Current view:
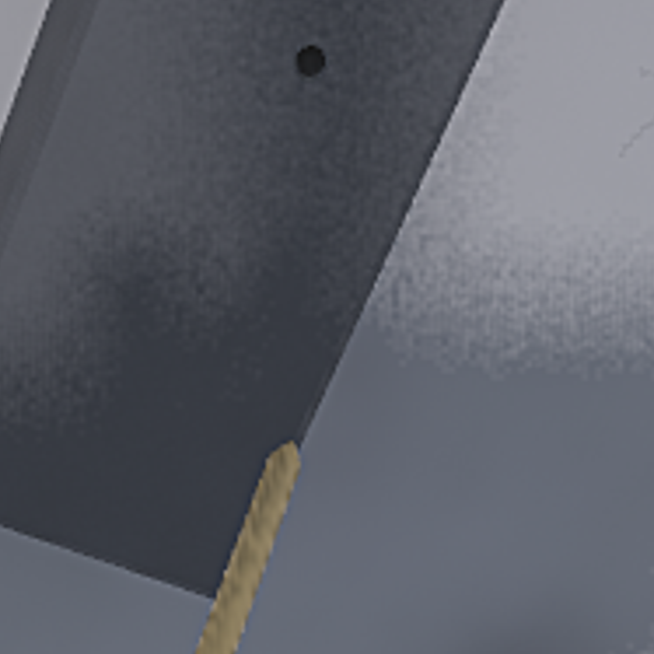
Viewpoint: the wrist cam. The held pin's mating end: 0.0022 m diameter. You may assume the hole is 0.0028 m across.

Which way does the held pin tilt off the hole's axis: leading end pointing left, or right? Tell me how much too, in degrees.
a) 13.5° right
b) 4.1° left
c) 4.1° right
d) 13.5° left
a
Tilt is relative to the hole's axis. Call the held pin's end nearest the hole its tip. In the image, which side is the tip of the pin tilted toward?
Right
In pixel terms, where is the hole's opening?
x=310, y=62
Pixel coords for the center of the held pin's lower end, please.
x=291, y=443
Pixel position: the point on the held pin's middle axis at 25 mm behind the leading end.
x=226, y=621
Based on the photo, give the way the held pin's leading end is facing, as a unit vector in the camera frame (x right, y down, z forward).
[0.21, -0.56, 0.80]
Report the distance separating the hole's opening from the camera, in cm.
26.2 cm
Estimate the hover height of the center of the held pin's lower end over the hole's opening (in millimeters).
84 mm
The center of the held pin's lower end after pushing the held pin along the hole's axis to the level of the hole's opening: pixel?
x=219, y=81
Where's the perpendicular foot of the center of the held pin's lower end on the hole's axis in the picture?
x=419, y=417
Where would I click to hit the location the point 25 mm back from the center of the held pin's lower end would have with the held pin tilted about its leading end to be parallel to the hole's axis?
x=325, y=612
